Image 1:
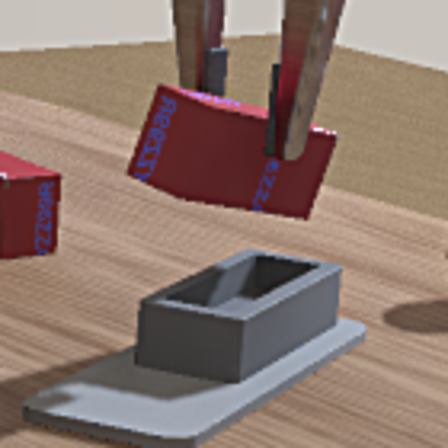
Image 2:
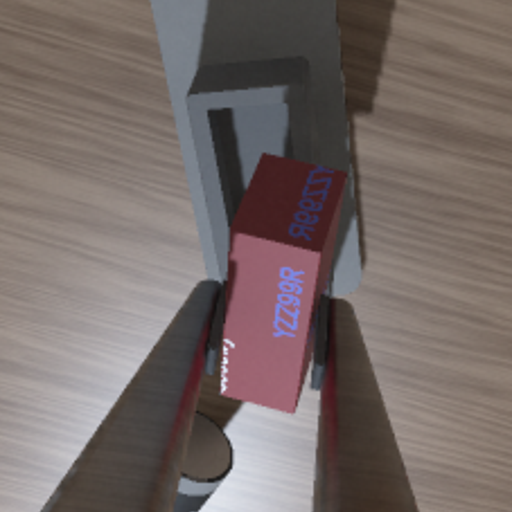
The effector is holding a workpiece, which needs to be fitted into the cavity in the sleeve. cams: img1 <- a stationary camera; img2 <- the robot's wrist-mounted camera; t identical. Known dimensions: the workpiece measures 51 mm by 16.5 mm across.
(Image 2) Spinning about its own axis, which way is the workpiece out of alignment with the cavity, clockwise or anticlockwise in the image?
It's out clockwise.
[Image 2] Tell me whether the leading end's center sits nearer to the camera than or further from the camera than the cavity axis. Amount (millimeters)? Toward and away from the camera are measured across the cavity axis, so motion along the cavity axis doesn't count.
2 mm nearer
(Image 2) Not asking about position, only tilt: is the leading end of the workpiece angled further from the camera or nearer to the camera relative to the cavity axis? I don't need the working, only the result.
Nearer
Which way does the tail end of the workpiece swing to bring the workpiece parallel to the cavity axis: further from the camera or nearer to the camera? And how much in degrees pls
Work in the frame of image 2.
14° nearer
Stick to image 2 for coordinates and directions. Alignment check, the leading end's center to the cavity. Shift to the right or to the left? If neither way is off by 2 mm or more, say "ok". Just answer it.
Left
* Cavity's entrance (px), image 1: (245, 281)
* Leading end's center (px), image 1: (219, 198)
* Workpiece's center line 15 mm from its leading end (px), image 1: (241, 137)
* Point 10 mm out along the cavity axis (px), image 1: (248, 239)
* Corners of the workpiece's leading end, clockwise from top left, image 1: (125, 174), (255, 197), (308, 220), (179, 200)
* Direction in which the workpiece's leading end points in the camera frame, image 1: [-0.35, 0.94, 0.03]
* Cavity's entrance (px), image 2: (263, 211)
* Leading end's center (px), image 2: (292, 253)
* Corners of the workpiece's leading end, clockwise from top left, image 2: (262, 151), (347, 171), (317, 337), (248, 319)
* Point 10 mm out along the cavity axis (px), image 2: (258, 234)
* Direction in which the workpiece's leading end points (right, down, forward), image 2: [0.26, -0.71, 0.66]
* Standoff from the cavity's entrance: 18 mm
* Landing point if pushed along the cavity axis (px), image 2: (298, 208)
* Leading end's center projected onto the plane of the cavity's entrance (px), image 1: (213, 275)
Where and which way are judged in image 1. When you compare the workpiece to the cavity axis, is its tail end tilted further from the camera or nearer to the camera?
Further
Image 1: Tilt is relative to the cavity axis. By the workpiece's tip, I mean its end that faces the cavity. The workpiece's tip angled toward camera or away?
toward
